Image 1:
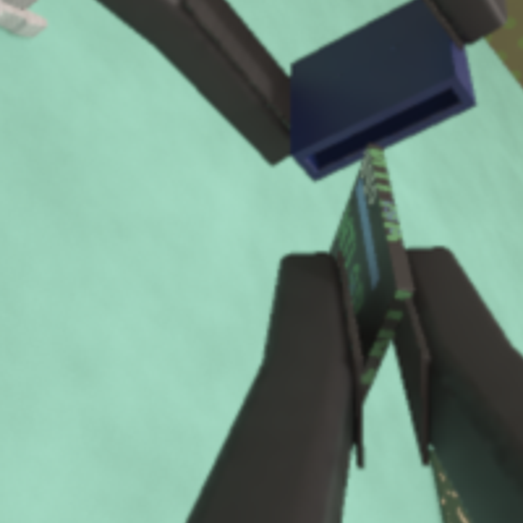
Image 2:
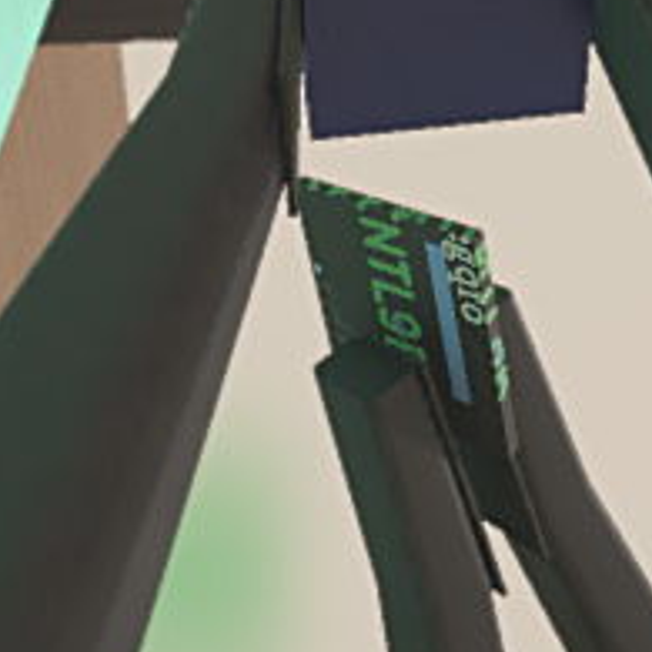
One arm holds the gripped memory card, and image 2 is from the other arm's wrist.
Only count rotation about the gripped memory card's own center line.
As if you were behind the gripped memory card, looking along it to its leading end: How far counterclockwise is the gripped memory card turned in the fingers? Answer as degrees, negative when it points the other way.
-17.7
